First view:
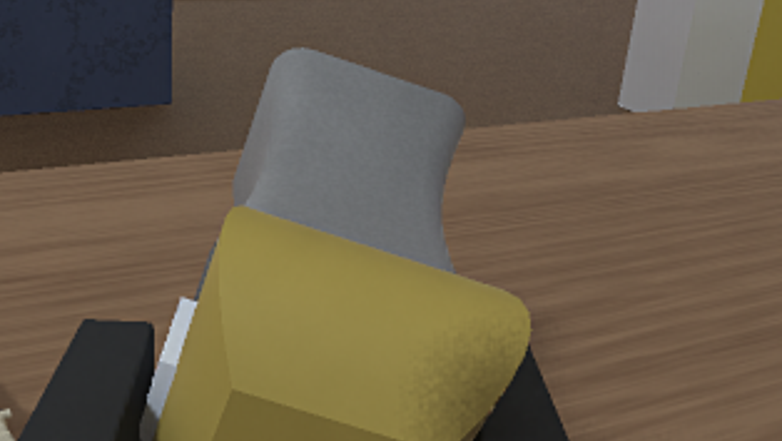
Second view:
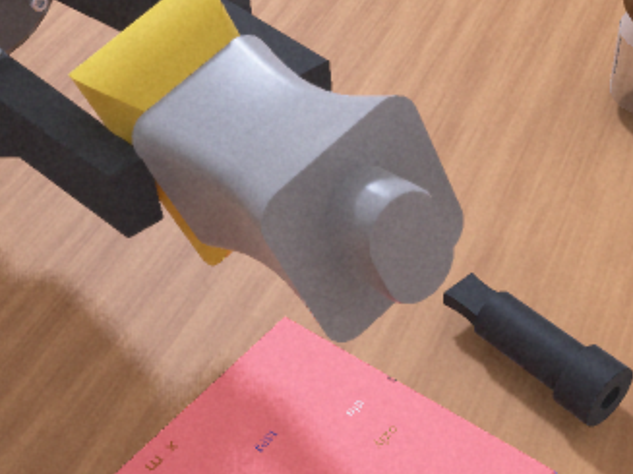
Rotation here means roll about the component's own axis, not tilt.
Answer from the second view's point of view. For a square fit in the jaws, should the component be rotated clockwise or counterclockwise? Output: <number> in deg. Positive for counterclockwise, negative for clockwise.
-15.2
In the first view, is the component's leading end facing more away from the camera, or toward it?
away
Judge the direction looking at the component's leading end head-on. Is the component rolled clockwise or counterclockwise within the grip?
counterclockwise
